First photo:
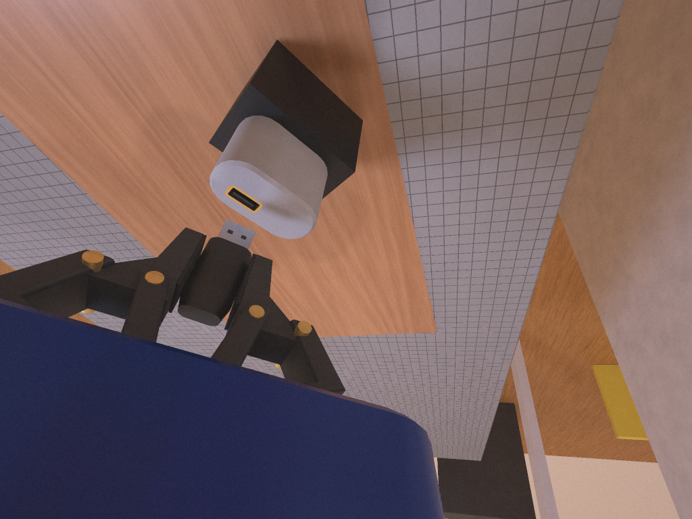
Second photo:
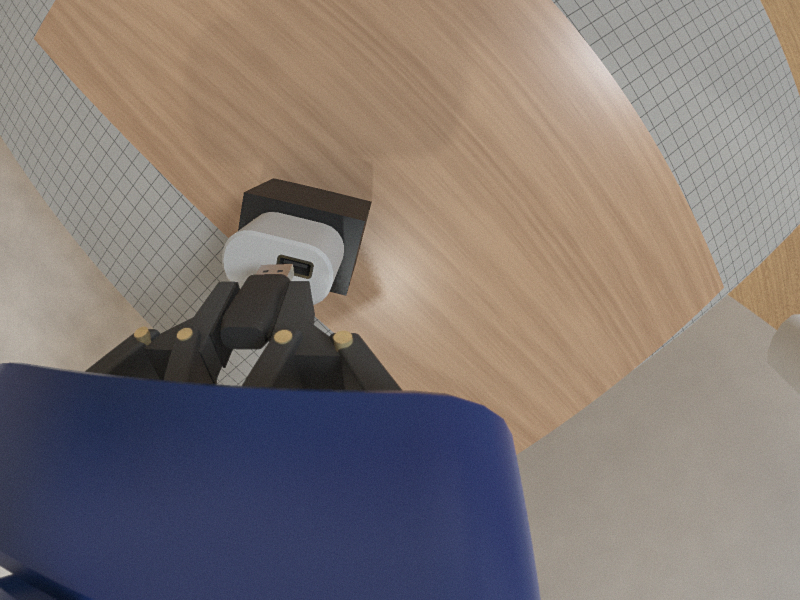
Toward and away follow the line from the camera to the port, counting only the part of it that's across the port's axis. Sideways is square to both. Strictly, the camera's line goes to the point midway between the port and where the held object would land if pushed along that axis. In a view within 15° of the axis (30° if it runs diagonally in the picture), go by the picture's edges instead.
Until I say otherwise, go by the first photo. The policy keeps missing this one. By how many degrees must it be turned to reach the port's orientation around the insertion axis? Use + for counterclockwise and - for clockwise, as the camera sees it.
-15.5°
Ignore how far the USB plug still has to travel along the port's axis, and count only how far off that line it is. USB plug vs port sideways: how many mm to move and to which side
3 mm, left
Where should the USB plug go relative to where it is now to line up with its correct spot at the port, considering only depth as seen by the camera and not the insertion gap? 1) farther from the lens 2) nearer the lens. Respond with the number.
2
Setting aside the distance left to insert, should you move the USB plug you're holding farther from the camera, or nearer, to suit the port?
Nearer
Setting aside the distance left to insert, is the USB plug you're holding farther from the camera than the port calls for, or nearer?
Farther
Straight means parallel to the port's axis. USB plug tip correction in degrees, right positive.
-1.7
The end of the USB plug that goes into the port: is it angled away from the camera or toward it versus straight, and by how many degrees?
Away from the camera, 5.5°
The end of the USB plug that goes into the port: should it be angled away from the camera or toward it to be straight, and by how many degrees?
Toward the camera, 5.5°
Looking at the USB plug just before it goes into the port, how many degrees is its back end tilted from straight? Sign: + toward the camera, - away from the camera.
+5.5°
